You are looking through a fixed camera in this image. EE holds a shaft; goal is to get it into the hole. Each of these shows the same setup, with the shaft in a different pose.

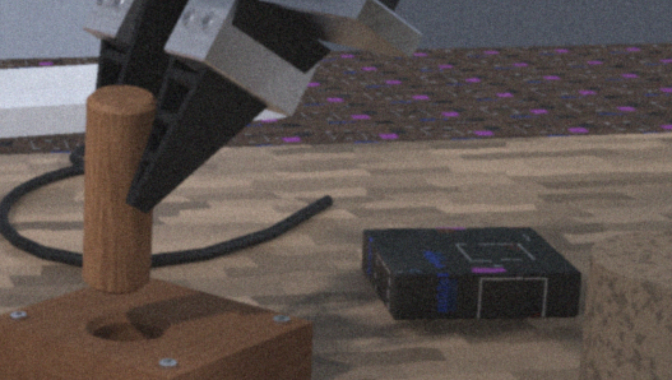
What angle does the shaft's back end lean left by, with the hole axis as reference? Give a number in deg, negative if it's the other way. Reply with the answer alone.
-2
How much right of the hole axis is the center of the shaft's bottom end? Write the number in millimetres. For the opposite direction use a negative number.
-3.0
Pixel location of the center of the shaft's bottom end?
[116, 281]
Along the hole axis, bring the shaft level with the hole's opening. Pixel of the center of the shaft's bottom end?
[116, 326]
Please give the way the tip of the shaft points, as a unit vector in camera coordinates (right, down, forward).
[-0.04, 0.88, 0.47]

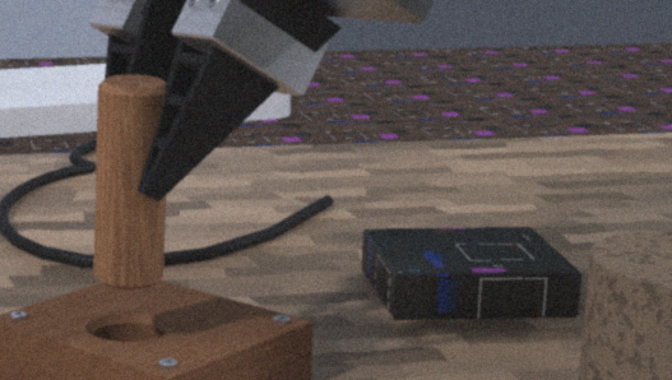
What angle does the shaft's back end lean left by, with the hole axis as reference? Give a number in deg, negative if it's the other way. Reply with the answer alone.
-2
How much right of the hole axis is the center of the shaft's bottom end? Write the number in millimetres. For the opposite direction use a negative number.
-0.1
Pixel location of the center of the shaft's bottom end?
[128, 279]
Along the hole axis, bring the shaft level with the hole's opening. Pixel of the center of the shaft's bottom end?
[128, 337]
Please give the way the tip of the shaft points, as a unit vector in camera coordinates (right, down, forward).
[-0.03, 0.93, 0.36]

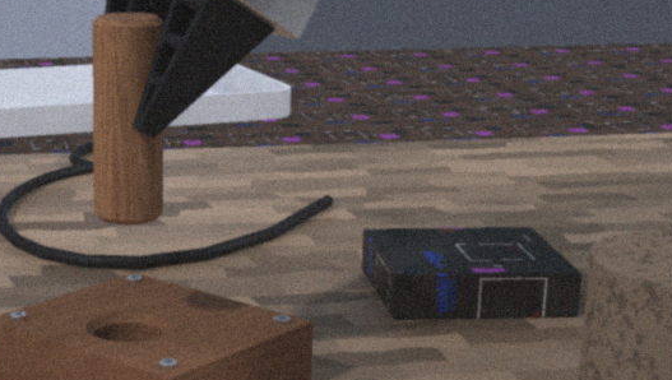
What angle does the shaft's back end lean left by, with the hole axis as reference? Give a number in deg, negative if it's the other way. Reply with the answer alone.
0
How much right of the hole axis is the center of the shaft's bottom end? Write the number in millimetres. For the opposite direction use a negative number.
0.0
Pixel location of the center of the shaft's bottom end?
[128, 217]
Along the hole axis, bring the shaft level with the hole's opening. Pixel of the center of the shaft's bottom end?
[128, 327]
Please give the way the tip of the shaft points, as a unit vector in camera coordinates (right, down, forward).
[0.00, 0.95, 0.30]
